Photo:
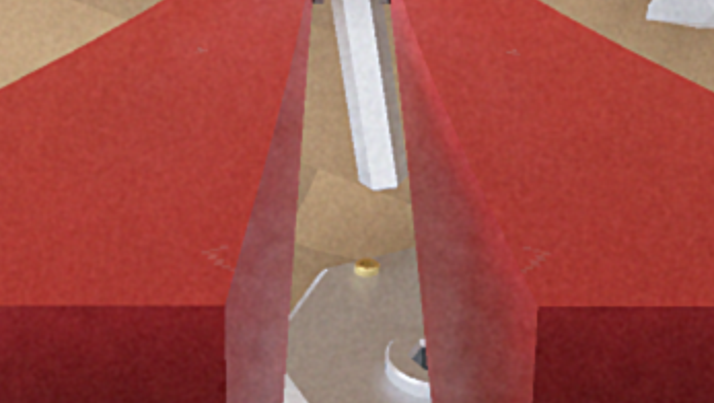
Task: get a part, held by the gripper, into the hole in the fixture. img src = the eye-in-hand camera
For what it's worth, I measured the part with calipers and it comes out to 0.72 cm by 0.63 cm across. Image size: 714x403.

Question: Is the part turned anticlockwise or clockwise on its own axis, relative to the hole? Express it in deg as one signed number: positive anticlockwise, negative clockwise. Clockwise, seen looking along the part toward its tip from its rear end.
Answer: -3
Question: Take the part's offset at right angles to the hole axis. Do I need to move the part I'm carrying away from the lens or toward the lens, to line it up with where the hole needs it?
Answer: I need to move it away from the lens.
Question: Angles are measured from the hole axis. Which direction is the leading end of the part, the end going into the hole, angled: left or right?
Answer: right
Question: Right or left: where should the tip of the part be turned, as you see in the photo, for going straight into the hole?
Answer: left
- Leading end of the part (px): [384, 181]
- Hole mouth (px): [437, 354]
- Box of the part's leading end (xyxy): [364, 172, 404, 190]
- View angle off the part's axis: 65 degrees
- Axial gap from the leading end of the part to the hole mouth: 0.0291 m
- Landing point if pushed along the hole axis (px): [381, 358]
